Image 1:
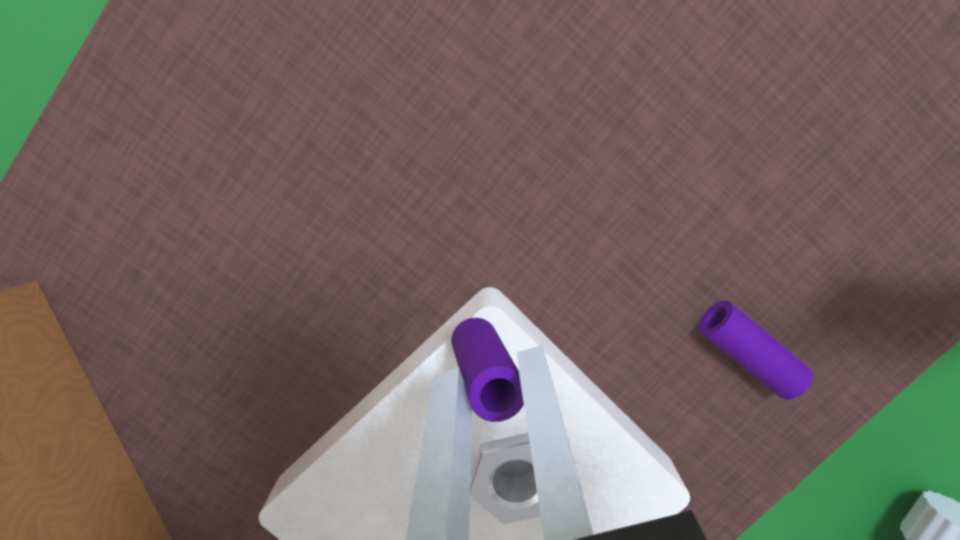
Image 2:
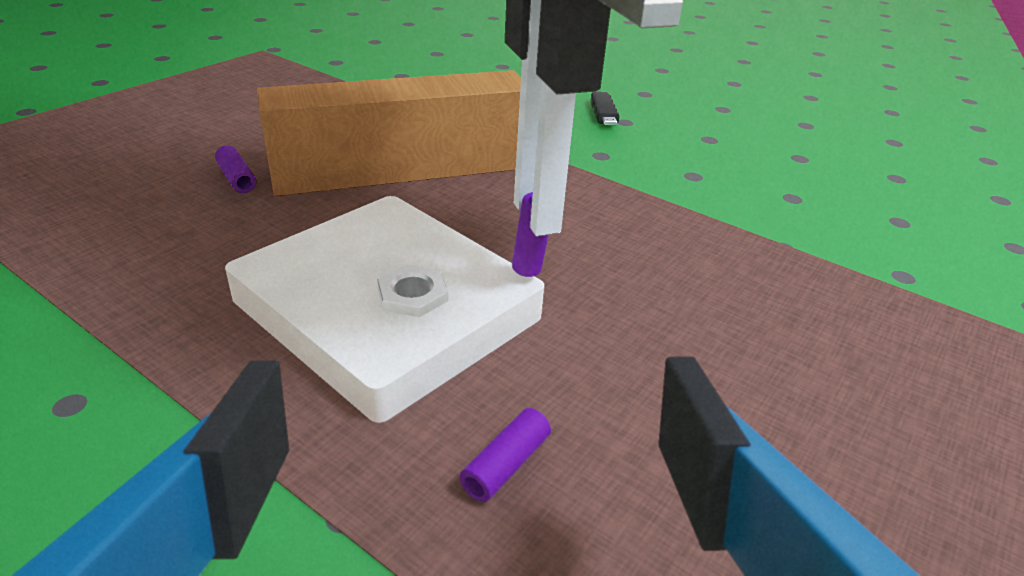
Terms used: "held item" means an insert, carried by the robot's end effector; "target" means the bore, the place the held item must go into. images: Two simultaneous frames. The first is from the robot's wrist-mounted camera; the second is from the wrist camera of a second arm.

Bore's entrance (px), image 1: (517, 484)
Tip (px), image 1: (474, 339)
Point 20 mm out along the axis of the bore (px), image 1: (522, 538)
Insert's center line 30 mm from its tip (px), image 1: (496, 391)
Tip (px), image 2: (526, 266)
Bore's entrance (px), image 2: (412, 284)
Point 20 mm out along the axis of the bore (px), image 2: (410, 239)
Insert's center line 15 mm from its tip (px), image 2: (532, 237)
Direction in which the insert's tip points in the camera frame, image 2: [-0.12, 0.70, 0.71]
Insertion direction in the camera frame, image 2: [-0.05, 0.80, 0.60]
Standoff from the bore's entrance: 1.1 mm
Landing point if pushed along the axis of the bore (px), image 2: (526, 268)
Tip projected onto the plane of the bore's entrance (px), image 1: (474, 337)
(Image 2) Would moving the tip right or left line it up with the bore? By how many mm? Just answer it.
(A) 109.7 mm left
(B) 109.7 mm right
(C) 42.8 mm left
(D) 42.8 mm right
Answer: C
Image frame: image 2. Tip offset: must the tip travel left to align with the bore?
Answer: Yes
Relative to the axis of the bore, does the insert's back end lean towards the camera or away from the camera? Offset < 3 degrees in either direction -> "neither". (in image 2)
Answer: Towards
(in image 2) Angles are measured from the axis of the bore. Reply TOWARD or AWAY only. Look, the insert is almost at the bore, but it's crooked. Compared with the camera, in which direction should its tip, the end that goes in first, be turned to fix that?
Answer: TOWARD
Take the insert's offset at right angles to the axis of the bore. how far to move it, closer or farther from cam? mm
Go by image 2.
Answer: closer, 11.9 mm
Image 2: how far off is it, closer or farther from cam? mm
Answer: farther, 11.9 mm
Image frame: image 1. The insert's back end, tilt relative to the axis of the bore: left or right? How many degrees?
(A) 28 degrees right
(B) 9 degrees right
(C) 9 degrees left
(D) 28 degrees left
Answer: B
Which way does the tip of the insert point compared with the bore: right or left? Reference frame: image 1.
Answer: Left
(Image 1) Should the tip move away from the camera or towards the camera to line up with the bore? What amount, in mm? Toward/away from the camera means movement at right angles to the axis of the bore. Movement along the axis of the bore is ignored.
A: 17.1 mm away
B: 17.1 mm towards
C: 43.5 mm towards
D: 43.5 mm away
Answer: D
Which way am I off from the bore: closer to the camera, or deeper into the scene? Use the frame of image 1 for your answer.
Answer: Closer to the camera.
